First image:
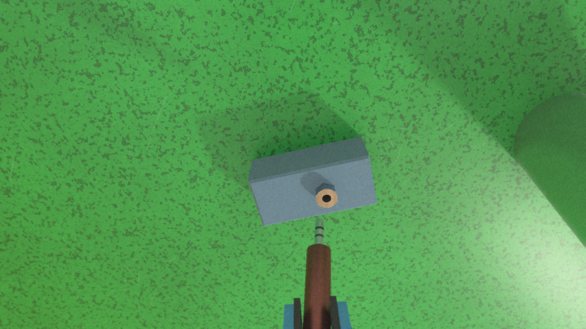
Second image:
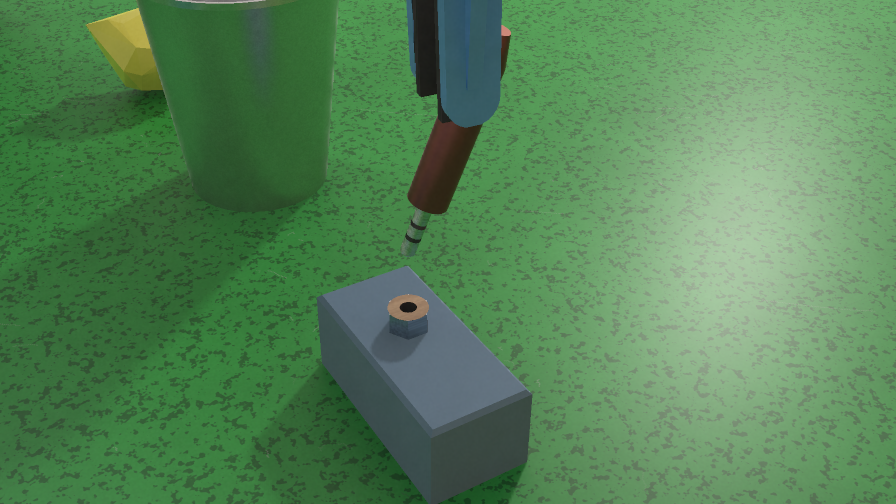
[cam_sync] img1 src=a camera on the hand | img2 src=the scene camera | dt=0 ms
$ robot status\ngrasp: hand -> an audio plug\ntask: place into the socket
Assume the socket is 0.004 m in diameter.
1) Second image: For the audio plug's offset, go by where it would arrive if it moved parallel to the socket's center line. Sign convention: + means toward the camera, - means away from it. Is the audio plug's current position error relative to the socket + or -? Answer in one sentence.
The error is +.
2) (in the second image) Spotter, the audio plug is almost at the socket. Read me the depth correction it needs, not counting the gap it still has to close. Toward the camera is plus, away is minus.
-4.5 mm
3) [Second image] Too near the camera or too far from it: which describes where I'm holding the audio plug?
Too near the camera.
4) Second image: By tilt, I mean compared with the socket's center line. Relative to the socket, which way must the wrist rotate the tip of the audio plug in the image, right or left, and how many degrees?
Right, 19 degrees
